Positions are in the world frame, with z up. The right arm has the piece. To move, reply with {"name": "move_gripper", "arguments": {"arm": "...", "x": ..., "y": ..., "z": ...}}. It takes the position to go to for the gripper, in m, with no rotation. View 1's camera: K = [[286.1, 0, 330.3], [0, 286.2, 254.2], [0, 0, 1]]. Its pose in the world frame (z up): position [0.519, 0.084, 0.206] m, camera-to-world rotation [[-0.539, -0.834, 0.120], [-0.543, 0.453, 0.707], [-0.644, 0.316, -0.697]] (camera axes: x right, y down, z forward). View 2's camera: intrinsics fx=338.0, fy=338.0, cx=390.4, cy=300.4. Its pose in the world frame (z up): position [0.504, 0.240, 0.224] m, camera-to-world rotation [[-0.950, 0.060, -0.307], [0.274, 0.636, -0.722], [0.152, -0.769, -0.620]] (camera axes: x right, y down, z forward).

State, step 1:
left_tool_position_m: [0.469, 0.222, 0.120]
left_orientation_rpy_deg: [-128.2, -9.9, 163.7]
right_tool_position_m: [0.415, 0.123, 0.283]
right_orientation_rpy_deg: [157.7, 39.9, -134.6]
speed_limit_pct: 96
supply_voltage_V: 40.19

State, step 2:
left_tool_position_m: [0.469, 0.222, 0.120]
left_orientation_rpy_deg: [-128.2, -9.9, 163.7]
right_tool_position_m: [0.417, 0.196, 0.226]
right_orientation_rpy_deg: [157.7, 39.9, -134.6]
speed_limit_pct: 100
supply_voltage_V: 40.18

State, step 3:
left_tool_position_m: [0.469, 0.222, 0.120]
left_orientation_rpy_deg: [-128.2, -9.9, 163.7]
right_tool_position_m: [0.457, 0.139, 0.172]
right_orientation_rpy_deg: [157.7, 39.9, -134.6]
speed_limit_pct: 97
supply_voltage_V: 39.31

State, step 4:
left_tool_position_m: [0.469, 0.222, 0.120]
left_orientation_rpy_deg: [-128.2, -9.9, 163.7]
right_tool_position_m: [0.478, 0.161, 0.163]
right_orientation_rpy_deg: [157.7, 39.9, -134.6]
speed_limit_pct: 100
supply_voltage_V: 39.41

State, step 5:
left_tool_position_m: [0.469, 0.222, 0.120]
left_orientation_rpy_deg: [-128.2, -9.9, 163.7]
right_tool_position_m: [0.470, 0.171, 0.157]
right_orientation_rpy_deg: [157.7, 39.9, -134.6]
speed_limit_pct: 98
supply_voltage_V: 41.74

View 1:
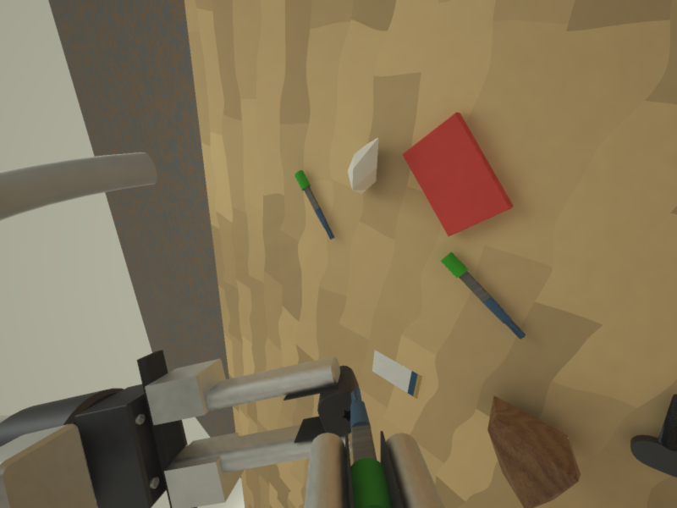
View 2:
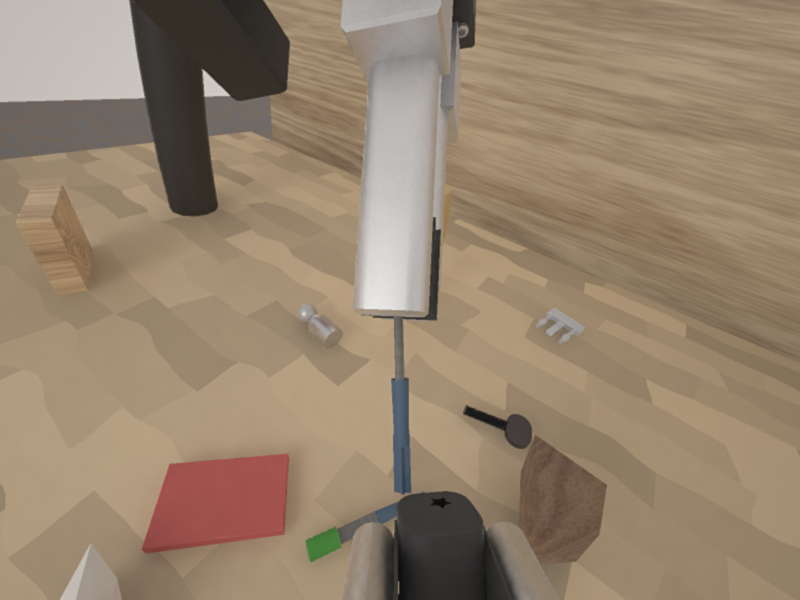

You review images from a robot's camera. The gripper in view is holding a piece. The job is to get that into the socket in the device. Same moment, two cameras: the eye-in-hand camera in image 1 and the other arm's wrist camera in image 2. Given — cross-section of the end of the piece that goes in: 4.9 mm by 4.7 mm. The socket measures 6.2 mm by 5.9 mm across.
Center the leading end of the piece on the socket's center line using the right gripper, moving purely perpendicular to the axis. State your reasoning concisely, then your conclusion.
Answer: Now at [0.470, 0.171, 0.157]
Move by [-0.007, 0.007, 0.006]
x: 0.470 - 0.007 = 0.463
y: 0.171 + 0.007 = 0.178
z: 0.157 + 0.006 = 0.163
=> {"name": "move_gripper", "arguments": {"arm": "right", "x": 0.463, "y": 0.178, "z": 0.163}}

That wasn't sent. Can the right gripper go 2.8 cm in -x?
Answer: {"name": "move_gripper", "arguments": {"arm": "right", "x": 0.442, "y": 0.171, "z": 0.157}}
